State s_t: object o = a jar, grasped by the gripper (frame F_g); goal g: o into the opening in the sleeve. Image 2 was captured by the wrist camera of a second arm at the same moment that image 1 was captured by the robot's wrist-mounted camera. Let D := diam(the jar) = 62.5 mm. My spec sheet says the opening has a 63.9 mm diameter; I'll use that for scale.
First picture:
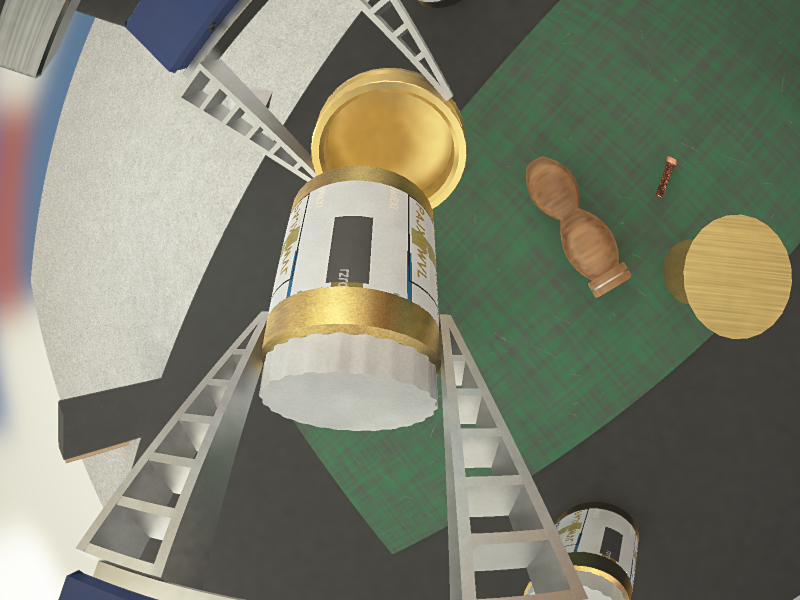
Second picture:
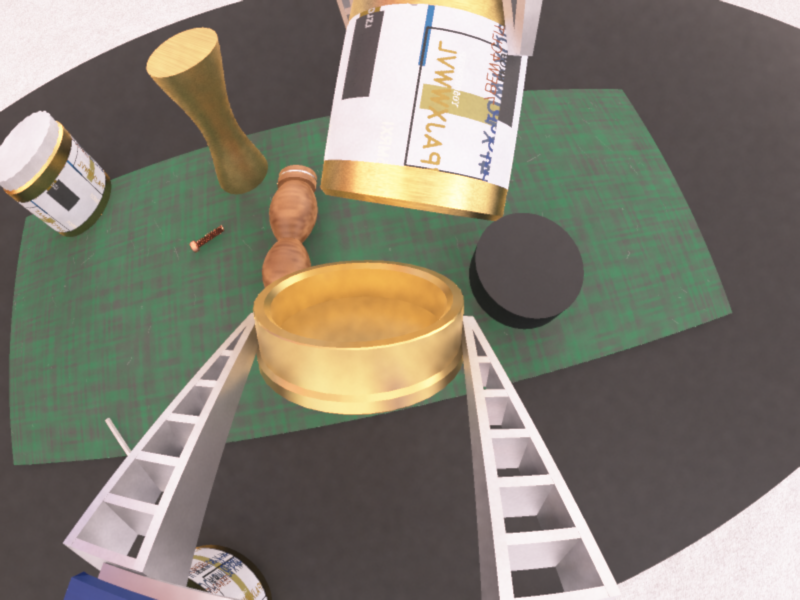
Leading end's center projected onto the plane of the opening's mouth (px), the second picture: (410, 289)
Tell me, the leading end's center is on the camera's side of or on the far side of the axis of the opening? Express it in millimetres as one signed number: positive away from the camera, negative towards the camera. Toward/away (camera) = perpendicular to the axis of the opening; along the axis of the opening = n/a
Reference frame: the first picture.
17.7
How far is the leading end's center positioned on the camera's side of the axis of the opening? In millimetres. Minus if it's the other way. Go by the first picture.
-17.7
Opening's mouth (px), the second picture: (357, 294)
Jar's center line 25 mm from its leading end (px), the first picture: (358, 261)
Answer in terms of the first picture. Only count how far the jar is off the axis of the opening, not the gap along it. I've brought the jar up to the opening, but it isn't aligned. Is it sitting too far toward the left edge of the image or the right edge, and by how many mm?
The left edge, 7.8 mm
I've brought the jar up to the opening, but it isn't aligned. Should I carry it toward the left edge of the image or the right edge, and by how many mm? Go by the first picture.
The right edge, 7.8 mm
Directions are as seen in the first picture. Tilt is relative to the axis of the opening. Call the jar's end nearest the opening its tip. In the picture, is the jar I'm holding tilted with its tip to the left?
Yes
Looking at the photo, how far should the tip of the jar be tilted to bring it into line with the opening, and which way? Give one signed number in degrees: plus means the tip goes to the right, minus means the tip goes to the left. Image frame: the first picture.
3°
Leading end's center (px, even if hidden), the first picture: (362, 217)
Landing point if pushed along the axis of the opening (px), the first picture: (368, 185)
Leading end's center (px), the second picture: (411, 205)
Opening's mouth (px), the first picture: (388, 156)
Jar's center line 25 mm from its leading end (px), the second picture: (422, 134)
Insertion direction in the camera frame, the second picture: [0.00, 0.90, 0.43]
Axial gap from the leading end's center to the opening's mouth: 31.0 mm
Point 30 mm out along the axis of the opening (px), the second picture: (354, 211)
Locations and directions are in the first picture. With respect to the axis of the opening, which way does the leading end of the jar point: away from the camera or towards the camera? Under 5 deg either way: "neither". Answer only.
Towards
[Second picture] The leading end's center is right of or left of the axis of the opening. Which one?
Right
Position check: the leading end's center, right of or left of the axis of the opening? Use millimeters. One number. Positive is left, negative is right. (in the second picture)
-19.0
